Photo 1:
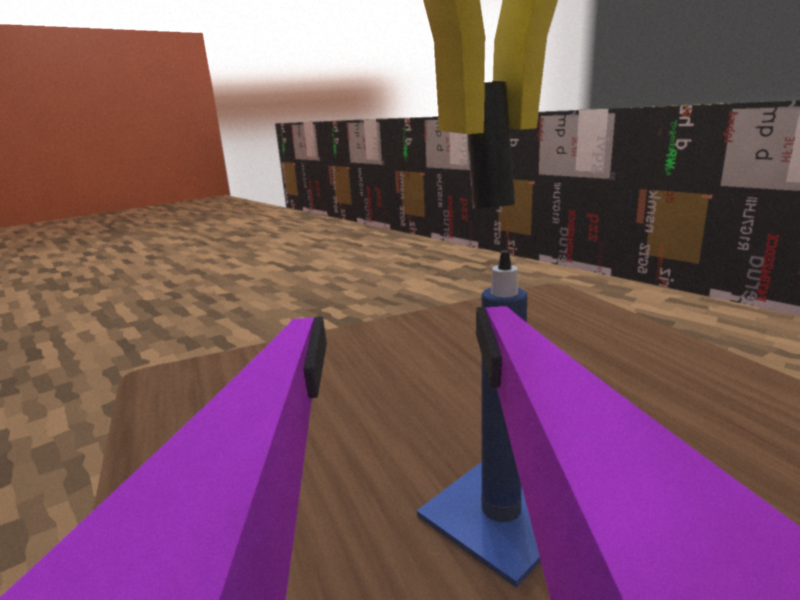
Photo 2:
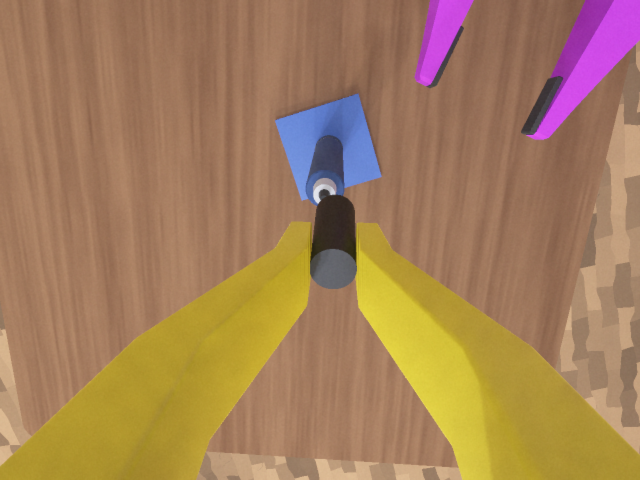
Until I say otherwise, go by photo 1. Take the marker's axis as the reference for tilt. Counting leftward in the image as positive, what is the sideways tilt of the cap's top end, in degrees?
5.1°
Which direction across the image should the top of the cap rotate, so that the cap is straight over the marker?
Right
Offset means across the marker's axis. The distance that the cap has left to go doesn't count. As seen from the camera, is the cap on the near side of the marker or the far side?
near
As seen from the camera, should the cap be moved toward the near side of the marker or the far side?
far
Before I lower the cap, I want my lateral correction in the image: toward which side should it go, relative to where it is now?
The right.
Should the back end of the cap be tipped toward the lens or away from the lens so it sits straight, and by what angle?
Toward the lens, 8.0°
